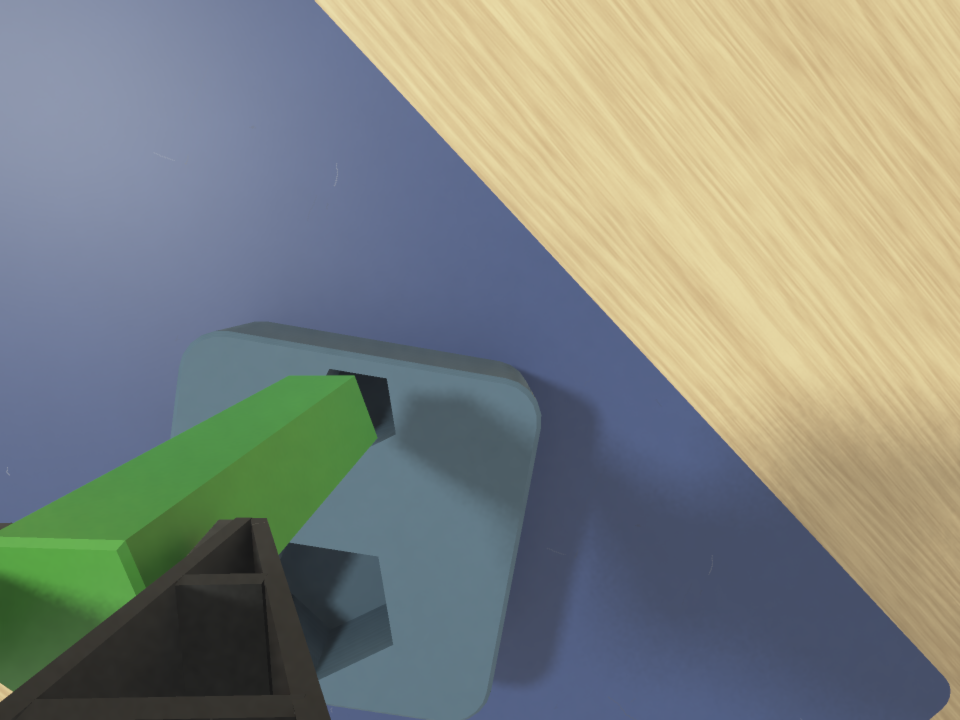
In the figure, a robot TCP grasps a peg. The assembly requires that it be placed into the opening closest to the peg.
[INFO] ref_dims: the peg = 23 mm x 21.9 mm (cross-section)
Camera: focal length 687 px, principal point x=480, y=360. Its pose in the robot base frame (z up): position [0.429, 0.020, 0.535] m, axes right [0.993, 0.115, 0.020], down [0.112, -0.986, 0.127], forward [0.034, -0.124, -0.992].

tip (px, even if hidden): x=325, y=419
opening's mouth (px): x=352, y=412
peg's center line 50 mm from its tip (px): x=215, y=509
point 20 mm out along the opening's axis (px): x=338, y=429
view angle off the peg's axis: 24°
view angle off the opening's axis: 15°
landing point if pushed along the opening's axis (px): x=351, y=391
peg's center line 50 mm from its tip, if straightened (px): x=254, y=493
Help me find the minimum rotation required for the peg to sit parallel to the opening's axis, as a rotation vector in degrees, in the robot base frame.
[-4, 6, 0]
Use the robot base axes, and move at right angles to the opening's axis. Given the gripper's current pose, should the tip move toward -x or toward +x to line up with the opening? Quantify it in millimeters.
+x, 0.6 mm
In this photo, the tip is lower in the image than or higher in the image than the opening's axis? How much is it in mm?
higher, 5.5 mm
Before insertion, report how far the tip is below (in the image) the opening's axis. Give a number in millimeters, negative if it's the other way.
-5.5
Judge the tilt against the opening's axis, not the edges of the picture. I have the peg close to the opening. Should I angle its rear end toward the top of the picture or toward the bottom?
Top
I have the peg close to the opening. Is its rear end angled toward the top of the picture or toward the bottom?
Bottom
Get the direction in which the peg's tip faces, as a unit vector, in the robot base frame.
[0.11, 0.06, -0.99]
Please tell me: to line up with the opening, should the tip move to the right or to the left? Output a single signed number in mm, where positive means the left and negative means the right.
0.0
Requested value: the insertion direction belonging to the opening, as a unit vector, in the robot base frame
[0.00, 0.00, -1.00]
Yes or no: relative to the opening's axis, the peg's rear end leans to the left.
yes
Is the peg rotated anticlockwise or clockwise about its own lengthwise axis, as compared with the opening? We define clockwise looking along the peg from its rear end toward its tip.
anticlockwise
